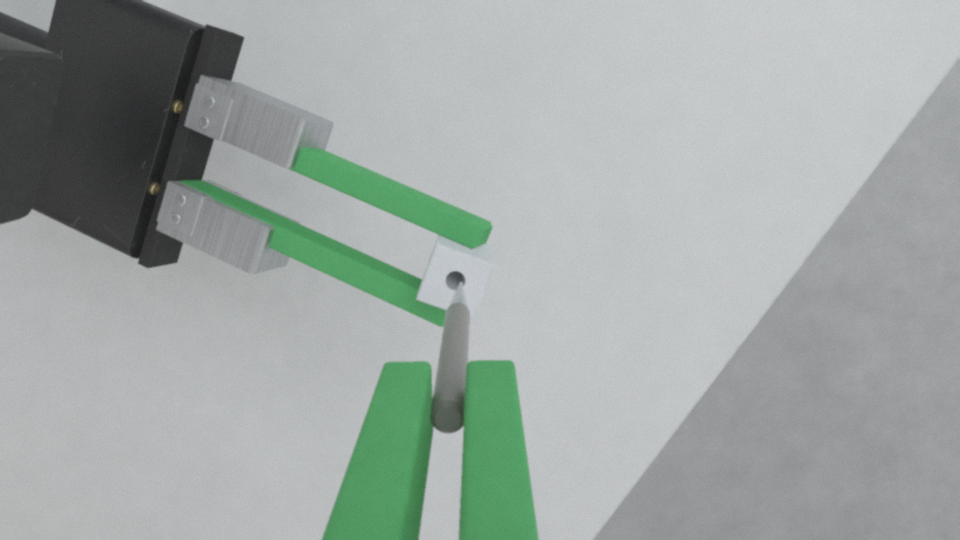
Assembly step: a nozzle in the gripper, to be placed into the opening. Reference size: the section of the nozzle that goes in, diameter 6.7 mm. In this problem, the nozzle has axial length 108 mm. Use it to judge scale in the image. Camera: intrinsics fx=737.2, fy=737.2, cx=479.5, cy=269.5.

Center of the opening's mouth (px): (455, 280)
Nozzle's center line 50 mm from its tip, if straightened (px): (456, 328)
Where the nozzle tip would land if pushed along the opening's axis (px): (461, 276)

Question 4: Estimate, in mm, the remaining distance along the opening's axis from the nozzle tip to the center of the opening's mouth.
Hard to tell when looking along the axis: probably 0 to 27 mm. A look from the side would help.
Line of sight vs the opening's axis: 14°
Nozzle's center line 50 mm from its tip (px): (456, 328)

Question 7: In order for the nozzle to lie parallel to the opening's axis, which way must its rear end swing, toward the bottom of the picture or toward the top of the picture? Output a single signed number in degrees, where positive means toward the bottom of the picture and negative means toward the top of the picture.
0
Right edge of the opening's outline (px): (465, 280)

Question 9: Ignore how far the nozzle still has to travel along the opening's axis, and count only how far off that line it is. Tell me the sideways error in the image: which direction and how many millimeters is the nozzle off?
Right, 2 mm

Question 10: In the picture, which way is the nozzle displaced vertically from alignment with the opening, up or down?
Up

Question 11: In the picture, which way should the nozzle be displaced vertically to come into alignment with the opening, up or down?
Down
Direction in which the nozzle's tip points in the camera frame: [0.00, -0.23, 0.97]
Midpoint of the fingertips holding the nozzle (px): (450, 395)
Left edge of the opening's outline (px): (445, 280)
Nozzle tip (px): (460, 283)
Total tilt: 0°
